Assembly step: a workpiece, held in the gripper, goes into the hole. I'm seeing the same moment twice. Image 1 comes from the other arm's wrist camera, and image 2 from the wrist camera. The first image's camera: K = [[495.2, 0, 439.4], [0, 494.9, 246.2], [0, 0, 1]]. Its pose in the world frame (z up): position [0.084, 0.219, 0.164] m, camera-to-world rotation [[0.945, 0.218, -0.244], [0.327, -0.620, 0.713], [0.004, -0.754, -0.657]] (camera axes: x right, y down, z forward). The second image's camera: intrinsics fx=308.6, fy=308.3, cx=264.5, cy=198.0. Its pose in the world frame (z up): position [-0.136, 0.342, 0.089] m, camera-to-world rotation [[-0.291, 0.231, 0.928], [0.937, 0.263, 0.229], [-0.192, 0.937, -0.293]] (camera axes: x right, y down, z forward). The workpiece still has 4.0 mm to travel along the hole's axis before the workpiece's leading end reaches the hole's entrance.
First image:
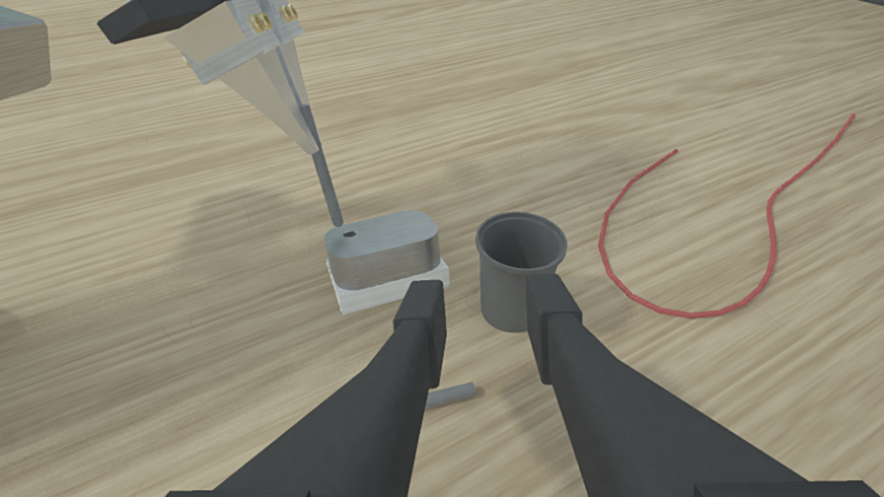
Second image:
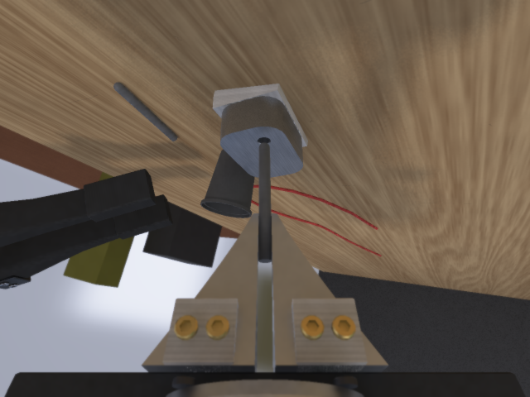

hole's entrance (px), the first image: (349, 233)
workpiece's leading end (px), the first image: (339, 226)
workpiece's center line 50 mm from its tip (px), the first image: (305, 115)
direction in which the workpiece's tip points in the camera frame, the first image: [0.17, 0.86, 0.48]
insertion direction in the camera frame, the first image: [0.07, 0.86, 0.50]
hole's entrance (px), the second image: (264, 141)
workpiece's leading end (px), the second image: (264, 143)
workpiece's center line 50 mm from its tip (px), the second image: (265, 251)
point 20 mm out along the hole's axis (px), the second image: (264, 179)
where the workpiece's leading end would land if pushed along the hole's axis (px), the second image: (264, 136)
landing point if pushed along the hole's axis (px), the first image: (340, 234)
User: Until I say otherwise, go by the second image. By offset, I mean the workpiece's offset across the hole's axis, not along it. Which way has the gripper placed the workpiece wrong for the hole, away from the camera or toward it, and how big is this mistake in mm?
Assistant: Toward the camera, 4.1 mm.
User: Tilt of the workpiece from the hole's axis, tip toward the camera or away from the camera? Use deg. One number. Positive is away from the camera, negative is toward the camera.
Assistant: 6
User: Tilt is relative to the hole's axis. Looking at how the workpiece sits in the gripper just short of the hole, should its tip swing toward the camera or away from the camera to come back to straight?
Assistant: Its tip should swing 6° toward the camera.
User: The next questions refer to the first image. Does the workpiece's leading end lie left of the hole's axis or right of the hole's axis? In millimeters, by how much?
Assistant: left, 3.9 mm
